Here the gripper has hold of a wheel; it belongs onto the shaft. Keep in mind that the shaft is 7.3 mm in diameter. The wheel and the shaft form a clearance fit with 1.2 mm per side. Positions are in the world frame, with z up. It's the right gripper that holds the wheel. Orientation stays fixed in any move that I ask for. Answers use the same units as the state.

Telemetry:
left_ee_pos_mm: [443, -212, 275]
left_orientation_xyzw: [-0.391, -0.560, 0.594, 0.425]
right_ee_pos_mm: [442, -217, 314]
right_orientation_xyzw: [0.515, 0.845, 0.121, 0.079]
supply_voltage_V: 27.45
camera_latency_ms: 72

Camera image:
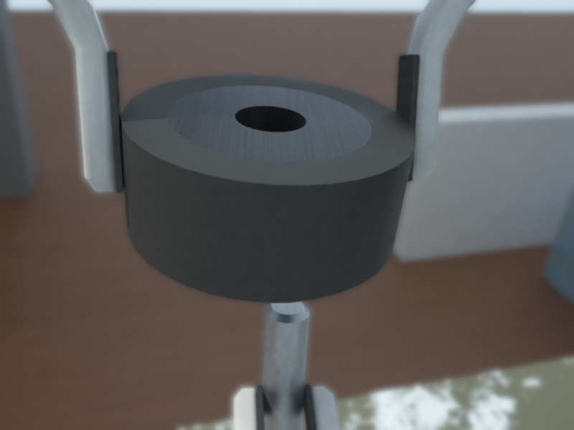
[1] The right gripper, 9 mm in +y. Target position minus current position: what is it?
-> [0, 9, 0]
